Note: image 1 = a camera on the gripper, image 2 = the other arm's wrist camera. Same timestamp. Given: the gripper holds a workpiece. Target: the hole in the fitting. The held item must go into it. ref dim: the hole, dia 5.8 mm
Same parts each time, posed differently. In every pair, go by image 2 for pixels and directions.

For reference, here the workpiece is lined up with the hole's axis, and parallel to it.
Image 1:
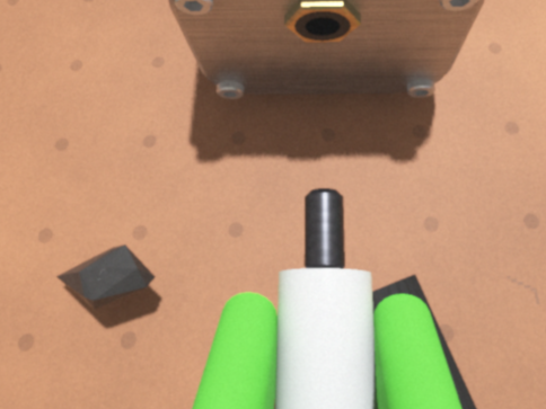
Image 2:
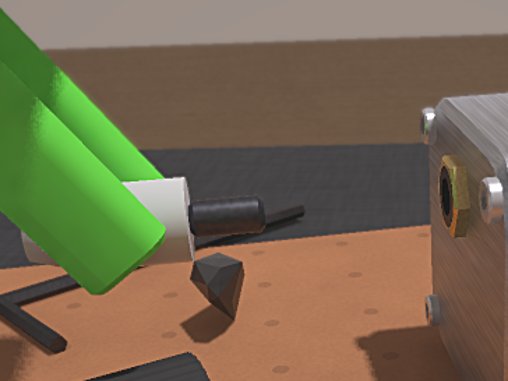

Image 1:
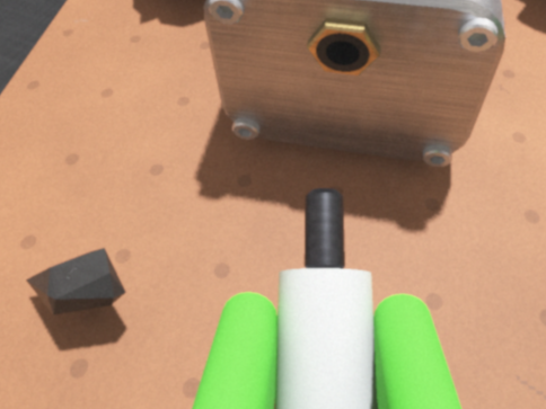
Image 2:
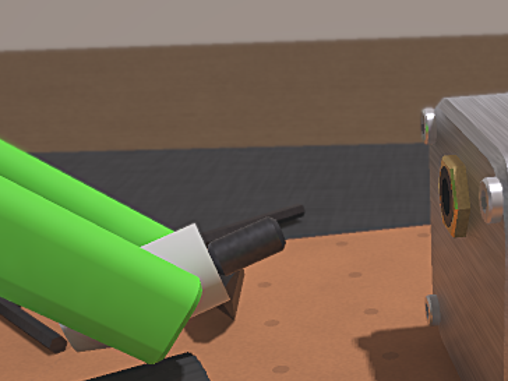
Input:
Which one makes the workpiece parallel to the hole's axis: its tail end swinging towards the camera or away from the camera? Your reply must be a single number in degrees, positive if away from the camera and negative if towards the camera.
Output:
4

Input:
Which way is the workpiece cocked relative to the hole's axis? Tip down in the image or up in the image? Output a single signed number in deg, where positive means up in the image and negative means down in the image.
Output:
19

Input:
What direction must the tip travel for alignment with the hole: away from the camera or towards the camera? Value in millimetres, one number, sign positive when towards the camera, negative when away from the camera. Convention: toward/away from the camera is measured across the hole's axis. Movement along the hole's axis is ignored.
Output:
0.2

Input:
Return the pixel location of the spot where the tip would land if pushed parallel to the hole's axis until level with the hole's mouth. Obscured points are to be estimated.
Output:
(447, 216)

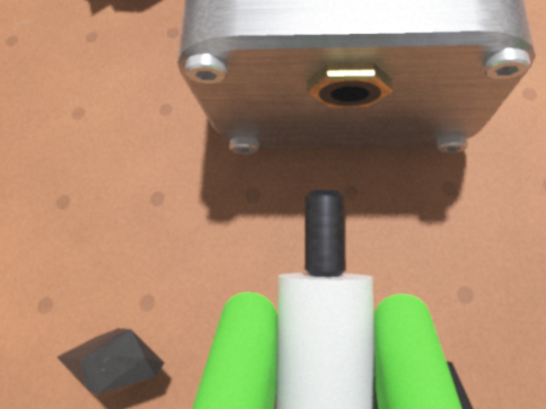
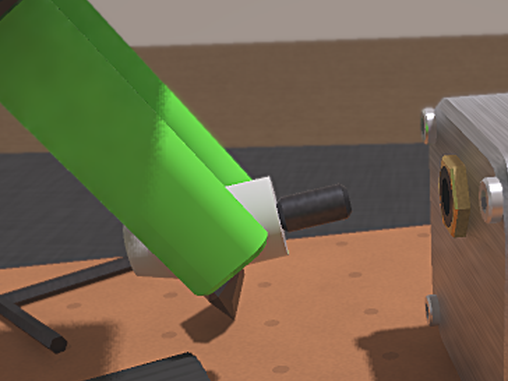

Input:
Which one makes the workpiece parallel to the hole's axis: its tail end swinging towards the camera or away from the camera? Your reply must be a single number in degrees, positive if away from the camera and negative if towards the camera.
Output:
-3

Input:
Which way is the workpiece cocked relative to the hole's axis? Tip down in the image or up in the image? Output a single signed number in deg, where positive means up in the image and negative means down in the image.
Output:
8

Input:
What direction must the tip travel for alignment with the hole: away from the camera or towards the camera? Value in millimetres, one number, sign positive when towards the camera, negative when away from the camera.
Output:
3.7

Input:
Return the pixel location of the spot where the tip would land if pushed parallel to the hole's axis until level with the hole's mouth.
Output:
(441, 191)

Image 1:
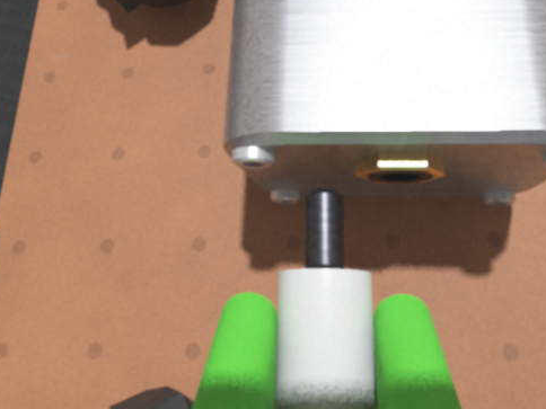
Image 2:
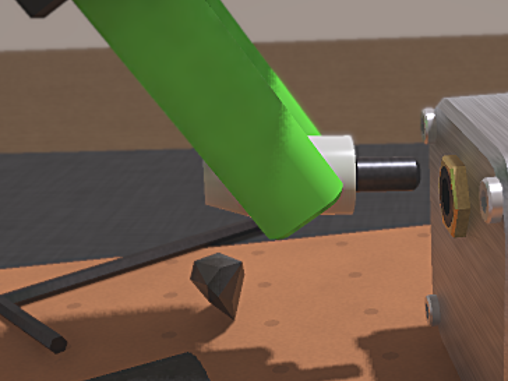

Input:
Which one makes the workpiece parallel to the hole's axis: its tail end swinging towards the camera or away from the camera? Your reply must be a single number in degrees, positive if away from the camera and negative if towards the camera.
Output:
2

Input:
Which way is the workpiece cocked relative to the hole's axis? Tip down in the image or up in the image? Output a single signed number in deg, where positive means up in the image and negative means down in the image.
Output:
-3

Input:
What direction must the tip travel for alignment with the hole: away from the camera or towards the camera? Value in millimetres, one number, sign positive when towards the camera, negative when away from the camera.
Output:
10.0

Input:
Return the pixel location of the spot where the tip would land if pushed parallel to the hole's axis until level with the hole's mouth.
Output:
(431, 172)

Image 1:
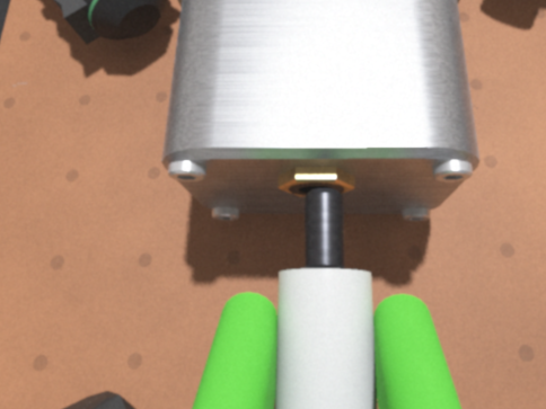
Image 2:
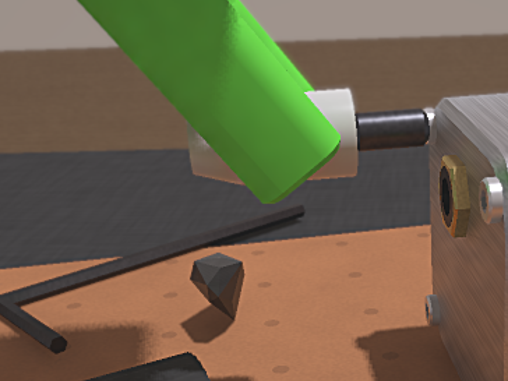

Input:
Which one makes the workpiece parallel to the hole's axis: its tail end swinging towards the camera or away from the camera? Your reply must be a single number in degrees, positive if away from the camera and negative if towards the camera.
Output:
0

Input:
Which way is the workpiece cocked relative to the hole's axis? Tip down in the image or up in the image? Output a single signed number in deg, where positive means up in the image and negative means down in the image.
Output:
0

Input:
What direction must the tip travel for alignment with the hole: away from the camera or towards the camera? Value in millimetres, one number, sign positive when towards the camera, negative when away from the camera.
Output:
-4.4

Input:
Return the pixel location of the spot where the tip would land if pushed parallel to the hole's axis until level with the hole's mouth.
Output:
(447, 125)

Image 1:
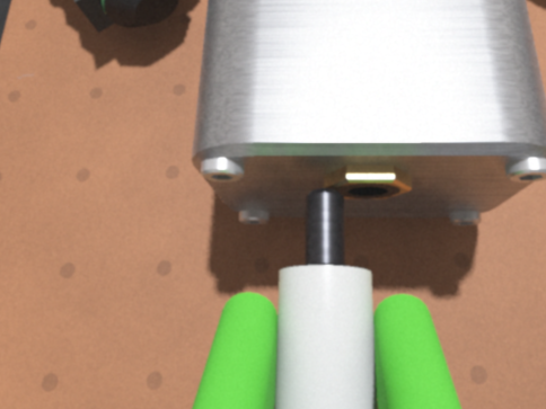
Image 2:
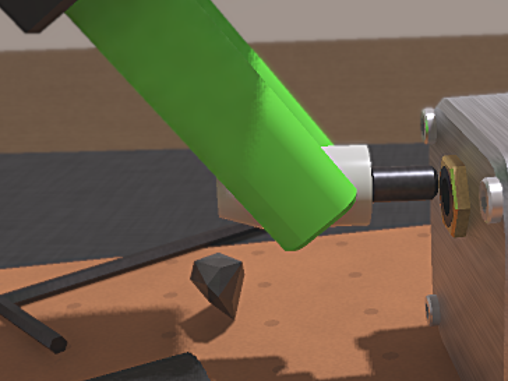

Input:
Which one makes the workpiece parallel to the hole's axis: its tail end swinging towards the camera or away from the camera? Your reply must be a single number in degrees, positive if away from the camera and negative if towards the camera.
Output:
1

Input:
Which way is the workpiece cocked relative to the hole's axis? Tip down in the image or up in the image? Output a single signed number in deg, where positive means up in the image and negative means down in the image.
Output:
-3

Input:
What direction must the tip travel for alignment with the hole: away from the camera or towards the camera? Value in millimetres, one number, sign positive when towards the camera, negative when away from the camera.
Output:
5.8

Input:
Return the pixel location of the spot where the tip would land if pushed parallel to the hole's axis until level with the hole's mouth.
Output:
(437, 182)
